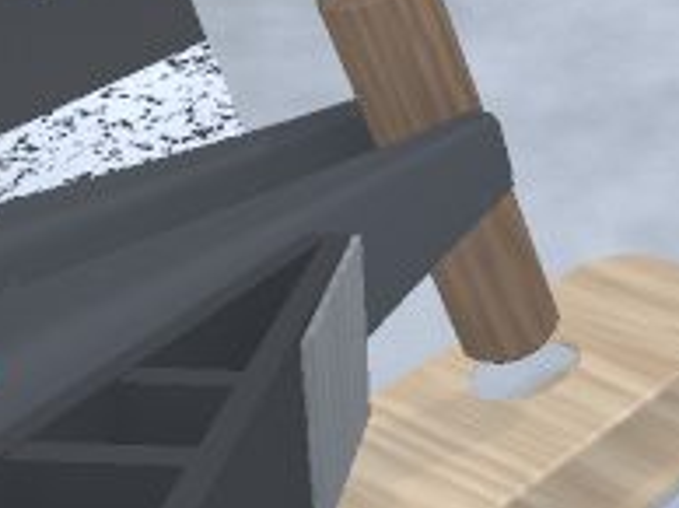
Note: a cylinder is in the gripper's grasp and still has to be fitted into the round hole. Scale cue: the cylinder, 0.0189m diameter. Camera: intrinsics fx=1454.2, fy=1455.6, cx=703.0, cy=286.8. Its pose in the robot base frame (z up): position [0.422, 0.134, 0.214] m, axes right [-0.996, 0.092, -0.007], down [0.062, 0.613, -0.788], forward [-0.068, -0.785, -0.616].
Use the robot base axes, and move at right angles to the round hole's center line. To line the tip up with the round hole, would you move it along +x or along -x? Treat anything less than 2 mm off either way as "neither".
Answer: neither
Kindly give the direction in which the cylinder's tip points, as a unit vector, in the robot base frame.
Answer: [-0.22, 0.07, -0.97]
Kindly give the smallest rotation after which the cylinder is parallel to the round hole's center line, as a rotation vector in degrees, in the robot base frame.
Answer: [5, -4, -1]
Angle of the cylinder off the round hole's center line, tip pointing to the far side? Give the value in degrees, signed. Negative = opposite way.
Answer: 4
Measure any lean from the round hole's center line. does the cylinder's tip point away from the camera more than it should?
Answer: yes
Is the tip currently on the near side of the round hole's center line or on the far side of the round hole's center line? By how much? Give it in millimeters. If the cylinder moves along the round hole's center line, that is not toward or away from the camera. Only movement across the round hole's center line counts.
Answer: 10.6 mm to the near side
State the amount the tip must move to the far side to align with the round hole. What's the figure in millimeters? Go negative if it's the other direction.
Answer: 10.6
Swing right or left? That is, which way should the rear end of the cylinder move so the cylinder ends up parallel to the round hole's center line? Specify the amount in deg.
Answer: 5° right
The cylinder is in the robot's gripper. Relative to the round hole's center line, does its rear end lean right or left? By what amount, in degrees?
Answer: 5° left
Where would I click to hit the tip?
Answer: (513, 337)
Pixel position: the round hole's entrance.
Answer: (522, 365)
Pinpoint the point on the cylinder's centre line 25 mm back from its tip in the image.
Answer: (469, 227)
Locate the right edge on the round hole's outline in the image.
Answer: (575, 350)
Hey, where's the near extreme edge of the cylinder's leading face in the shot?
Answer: (519, 359)
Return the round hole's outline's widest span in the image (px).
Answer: 112
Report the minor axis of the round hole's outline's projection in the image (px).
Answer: 56
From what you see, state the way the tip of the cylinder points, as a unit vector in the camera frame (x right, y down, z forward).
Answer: [0.23, 0.80, 0.56]
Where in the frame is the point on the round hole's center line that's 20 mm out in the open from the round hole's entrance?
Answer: (497, 277)
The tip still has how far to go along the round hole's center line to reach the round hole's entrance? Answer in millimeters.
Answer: 12.5 mm
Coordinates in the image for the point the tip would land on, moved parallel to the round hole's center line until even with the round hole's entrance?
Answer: (528, 393)
